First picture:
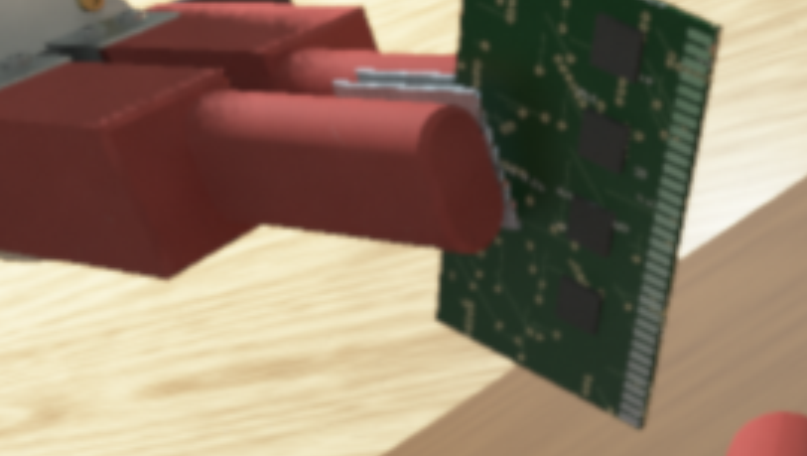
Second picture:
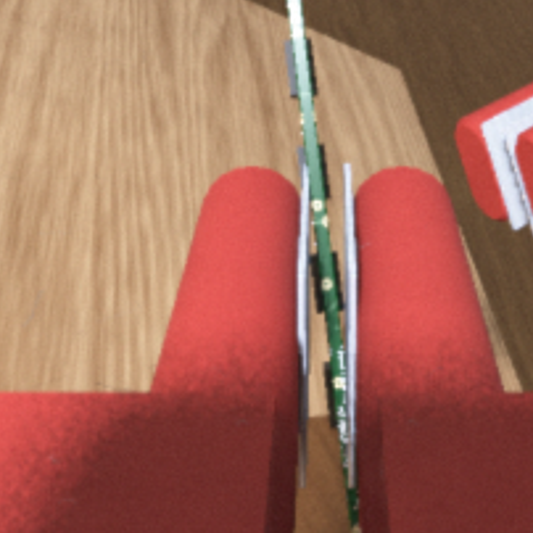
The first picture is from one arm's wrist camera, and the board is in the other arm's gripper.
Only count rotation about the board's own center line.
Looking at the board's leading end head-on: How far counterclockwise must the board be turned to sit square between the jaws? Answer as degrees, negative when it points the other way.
+7
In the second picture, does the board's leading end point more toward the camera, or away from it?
Away
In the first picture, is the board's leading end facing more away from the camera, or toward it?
Toward
